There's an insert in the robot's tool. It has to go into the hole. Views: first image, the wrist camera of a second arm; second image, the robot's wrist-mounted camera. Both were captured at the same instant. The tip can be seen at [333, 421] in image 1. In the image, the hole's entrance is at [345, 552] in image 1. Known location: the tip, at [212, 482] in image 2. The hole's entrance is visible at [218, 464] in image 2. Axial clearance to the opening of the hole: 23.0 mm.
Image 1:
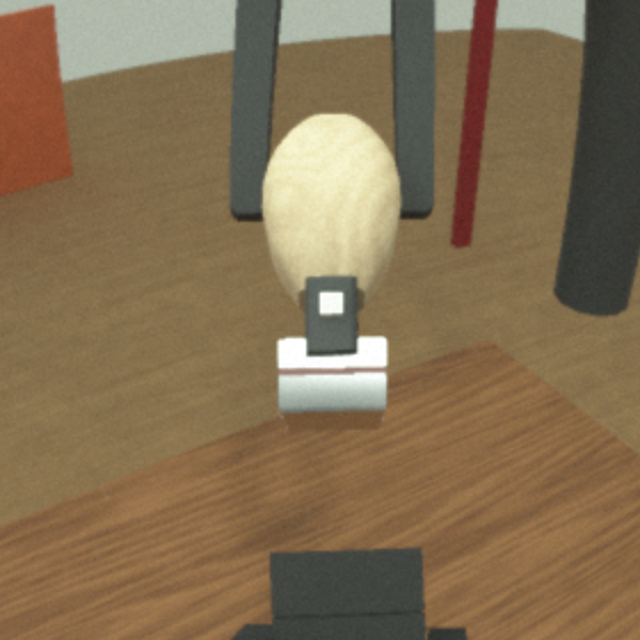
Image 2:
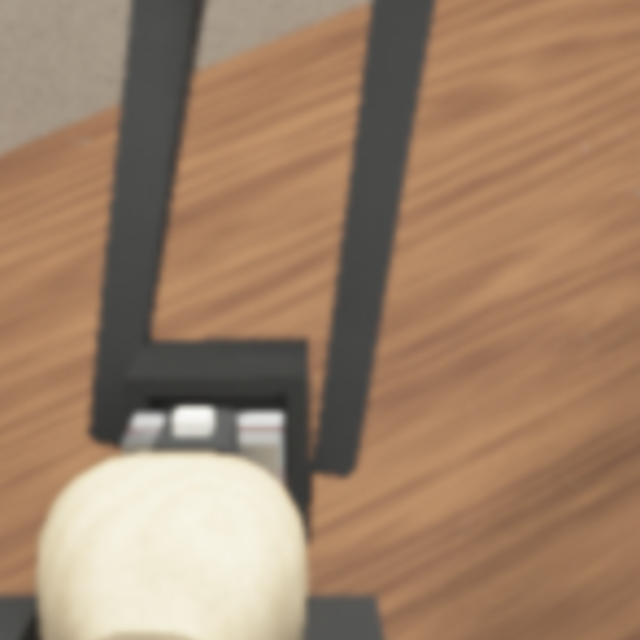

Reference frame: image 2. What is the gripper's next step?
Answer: Move the insert 5.6 mm farther from the camera. Then slide it straight in.

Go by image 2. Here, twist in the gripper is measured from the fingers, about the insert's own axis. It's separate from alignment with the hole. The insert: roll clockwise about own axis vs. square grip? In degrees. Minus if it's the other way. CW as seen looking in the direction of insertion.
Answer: 0

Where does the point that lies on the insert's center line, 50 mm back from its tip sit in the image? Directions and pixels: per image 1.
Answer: [332, 173]

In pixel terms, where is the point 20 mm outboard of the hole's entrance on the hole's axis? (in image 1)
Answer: [341, 443]

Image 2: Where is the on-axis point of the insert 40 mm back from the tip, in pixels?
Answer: [177, 616]

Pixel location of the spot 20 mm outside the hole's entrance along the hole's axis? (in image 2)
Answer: [205, 514]

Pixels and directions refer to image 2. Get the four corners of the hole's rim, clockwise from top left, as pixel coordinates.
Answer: [148, 401], [282, 399], [286, 525], [155, 526]

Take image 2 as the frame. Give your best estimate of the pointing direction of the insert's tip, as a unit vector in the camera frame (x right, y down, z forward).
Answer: [0.00, -0.19, 0.98]

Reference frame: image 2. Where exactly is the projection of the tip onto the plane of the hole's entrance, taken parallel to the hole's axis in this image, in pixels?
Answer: [226, 427]

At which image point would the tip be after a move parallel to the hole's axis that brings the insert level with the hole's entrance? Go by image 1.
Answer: [337, 551]

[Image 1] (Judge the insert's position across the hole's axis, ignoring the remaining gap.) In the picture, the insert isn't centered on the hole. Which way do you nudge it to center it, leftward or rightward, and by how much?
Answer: Rightward, 1.5 mm

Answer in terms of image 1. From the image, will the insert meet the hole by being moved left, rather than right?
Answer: No
